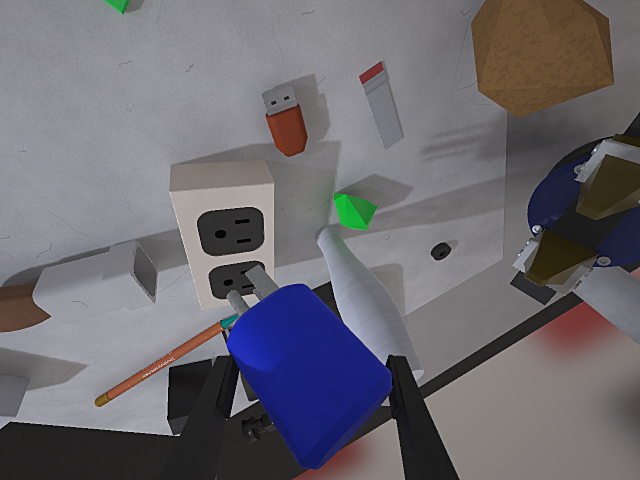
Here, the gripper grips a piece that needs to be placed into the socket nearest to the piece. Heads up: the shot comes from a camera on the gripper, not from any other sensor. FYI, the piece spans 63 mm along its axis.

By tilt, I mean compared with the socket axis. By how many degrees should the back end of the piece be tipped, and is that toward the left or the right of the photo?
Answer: 21°, toward the left.
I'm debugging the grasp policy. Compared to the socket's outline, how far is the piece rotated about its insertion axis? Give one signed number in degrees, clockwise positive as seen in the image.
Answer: -12°
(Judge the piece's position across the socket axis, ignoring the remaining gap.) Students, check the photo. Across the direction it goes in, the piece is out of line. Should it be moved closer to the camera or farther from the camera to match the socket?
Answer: Farther
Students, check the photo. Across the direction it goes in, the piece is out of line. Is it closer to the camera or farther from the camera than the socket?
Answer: Closer
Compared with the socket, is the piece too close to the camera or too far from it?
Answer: Too close
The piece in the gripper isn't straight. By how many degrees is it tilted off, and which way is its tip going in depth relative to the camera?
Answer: 2°, tip toward the camera
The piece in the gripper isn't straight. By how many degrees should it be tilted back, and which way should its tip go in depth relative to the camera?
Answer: 2°, tip away from the camera
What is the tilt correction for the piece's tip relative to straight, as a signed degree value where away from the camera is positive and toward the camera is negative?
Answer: +2°
